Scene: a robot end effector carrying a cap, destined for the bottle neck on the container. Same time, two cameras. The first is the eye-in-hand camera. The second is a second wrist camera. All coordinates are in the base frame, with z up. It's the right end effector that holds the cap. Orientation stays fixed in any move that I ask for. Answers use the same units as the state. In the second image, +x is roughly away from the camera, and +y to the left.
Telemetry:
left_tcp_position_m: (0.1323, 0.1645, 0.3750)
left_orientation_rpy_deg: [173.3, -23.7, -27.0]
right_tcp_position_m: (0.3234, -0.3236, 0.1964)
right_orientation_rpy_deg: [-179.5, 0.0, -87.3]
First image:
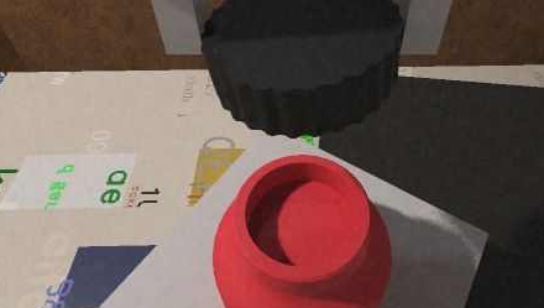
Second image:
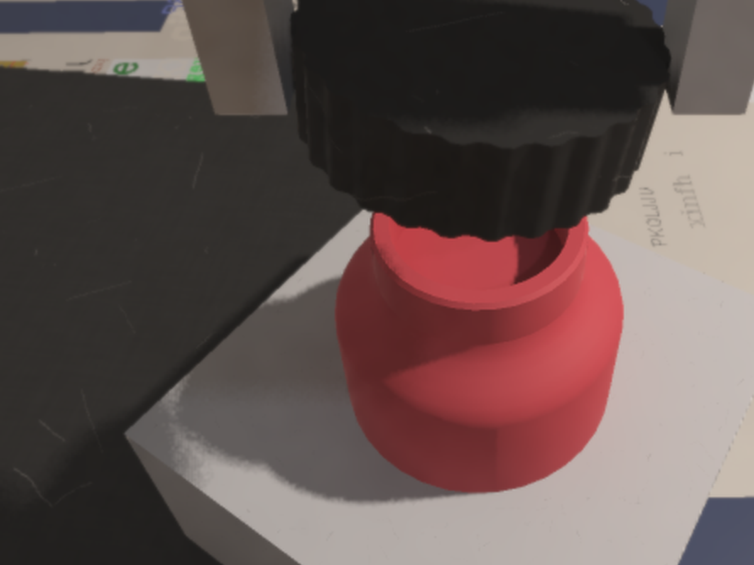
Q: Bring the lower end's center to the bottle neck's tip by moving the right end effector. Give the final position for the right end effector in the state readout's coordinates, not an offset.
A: (0.3441, -0.3235, 0.1523)
